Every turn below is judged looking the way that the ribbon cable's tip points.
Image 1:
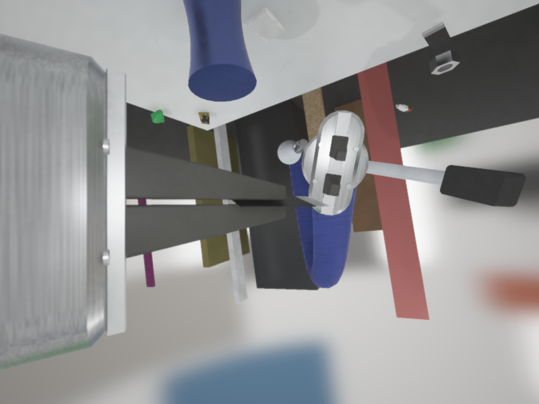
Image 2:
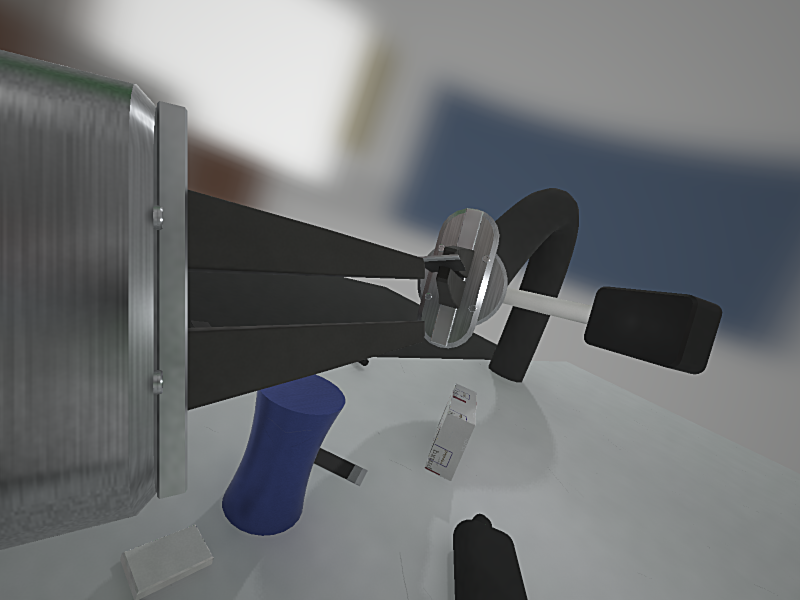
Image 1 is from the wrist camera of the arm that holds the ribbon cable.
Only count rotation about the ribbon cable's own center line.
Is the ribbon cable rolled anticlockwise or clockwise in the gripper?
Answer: Clockwise
